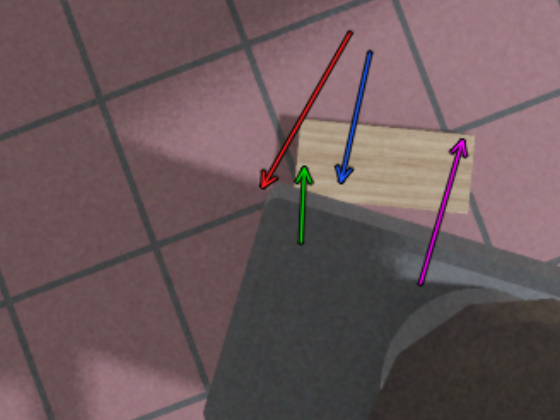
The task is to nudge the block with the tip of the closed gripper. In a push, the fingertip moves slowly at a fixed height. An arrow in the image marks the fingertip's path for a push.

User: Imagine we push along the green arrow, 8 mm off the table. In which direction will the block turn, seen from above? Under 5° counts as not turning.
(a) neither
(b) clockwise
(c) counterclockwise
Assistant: b
